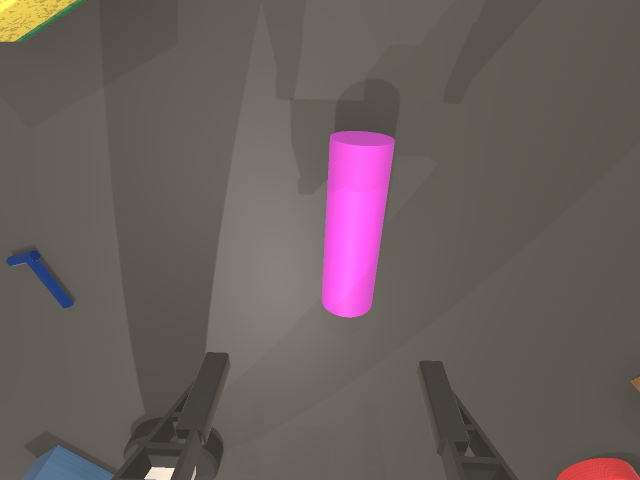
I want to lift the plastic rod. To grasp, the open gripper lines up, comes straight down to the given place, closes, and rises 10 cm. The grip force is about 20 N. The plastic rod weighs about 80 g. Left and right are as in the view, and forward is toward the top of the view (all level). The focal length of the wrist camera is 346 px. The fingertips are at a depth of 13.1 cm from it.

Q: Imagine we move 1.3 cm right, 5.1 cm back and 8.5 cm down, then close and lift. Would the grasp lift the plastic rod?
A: No

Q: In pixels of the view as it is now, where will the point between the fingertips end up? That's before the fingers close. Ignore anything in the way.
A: (346, 316)

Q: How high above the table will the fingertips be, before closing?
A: 2.0 cm
